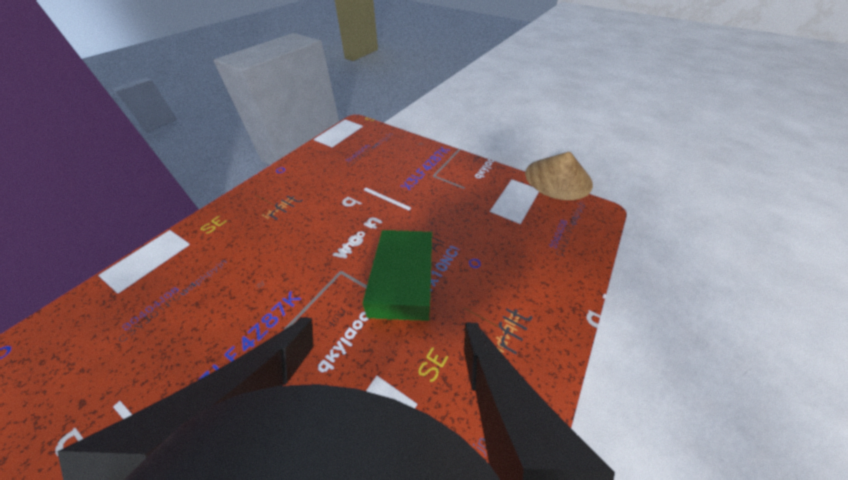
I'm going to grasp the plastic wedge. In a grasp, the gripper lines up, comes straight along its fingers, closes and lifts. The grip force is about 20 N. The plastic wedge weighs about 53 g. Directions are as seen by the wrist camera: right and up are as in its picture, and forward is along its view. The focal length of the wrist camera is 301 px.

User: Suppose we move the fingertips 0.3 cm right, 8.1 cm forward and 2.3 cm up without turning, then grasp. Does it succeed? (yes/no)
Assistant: yes

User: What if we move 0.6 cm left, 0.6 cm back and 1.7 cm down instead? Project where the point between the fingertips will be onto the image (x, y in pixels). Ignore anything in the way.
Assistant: [375, 372]

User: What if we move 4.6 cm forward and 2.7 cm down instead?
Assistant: [396, 353]

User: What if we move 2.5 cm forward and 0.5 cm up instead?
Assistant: [393, 313]

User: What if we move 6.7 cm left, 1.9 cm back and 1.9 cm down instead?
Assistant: [240, 388]

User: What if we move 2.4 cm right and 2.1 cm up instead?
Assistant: [434, 295]

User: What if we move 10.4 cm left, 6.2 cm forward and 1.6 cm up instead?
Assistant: [257, 286]
